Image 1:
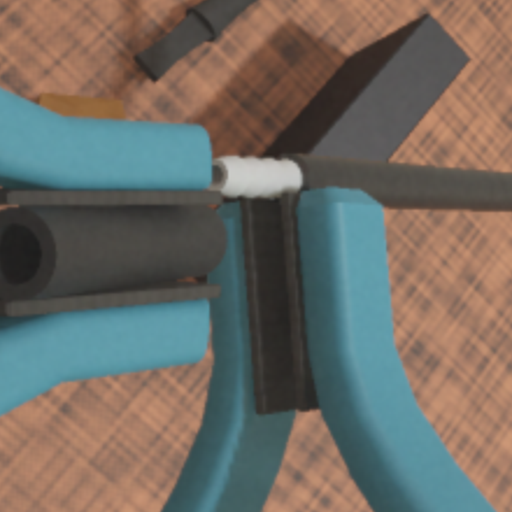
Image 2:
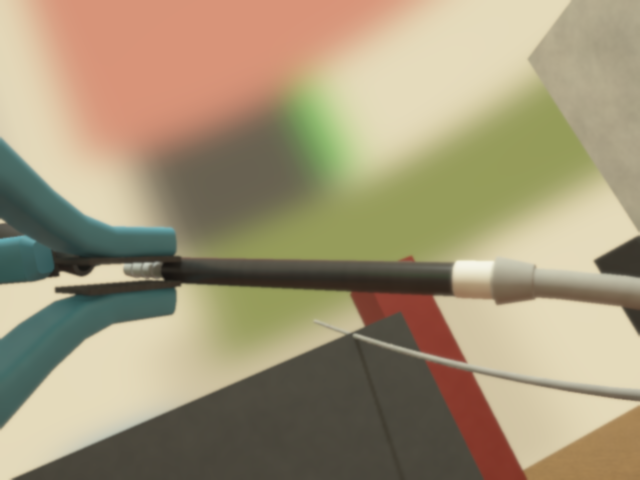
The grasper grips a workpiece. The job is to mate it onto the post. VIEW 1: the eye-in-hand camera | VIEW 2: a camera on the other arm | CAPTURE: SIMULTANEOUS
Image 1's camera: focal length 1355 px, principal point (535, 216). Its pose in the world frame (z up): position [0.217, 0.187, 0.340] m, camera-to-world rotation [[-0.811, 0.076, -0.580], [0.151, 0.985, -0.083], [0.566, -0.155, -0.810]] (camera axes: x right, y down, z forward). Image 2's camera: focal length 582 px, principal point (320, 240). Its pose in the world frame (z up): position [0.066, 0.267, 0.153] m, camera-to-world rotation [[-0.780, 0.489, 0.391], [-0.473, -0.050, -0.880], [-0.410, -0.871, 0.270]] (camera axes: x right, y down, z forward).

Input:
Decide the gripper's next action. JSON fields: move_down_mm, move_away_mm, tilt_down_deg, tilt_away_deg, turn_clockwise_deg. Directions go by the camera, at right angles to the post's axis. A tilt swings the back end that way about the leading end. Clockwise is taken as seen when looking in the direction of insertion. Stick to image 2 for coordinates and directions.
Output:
{"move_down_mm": 1.5, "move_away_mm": 7.2, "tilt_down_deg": 11, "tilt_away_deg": 4, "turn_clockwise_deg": 0}
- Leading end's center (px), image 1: (194, 239)
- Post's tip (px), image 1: (214, 175)
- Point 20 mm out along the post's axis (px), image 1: (77, 167)
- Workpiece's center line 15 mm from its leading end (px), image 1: (113, 246)
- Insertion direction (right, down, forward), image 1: [0.43, 0.01, 0.90]
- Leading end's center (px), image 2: (85, 261)
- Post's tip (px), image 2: (128, 268)
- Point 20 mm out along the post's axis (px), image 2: (72, 267)
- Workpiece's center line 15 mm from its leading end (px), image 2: (41, 248)
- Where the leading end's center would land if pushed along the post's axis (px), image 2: (105, 261)
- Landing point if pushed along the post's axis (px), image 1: (235, 238)

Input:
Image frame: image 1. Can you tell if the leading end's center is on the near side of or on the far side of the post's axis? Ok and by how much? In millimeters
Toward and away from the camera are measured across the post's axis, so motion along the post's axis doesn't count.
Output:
2.9 mm to the near side

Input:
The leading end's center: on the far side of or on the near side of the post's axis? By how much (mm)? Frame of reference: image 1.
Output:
2.9 mm to the near side
